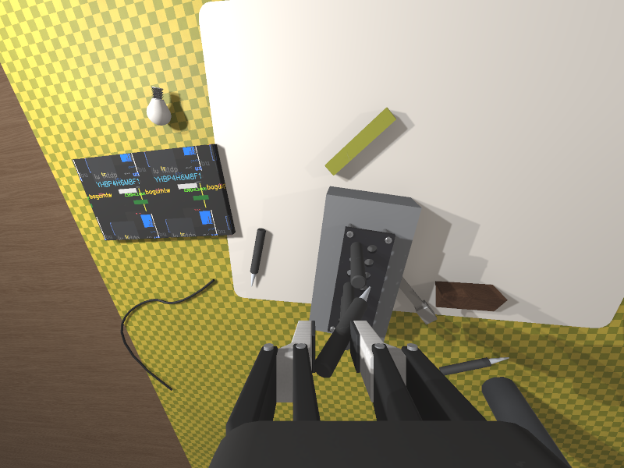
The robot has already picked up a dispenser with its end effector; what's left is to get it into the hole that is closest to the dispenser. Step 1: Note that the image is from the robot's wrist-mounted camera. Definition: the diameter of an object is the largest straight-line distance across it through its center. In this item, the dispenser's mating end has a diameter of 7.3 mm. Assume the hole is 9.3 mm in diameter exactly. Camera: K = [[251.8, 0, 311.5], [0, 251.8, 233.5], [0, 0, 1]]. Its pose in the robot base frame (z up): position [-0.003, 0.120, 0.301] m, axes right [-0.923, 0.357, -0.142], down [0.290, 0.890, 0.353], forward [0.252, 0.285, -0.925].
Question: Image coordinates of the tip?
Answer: (369,287)
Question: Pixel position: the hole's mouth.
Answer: (369,263)
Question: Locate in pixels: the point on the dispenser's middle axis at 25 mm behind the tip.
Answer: (360,303)
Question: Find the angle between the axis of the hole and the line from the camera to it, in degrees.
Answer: 27
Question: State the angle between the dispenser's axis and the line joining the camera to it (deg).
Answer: 35
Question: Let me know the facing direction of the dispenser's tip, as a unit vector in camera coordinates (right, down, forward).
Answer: [0.48, -0.32, 0.82]
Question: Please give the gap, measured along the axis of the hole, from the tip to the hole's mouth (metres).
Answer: 0.0439
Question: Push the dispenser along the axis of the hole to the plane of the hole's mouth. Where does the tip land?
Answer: (366,263)
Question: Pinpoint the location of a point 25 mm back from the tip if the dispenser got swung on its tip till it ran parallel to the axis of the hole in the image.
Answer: (372,305)
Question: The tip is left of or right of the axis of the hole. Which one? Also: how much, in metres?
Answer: 0.0023 m left
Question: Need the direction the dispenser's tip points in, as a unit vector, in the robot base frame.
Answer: [-0.33, 0.12, -0.94]
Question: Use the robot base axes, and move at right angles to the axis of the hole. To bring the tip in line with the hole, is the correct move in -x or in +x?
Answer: -x
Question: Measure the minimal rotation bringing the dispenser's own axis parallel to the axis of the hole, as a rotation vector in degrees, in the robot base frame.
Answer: [-7, -19, 0]
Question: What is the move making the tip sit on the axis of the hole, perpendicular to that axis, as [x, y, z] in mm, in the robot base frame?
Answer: [-2.2, 0.7, 0.0]
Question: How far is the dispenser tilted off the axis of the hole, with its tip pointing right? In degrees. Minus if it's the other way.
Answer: 20
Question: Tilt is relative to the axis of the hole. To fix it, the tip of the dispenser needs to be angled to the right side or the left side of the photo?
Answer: It needs to be angled to the left side.
